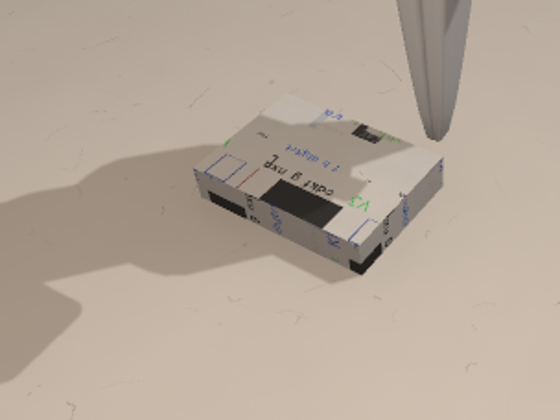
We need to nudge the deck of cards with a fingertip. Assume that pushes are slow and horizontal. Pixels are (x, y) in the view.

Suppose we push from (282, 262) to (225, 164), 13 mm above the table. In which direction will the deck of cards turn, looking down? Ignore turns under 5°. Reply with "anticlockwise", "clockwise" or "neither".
clockwise
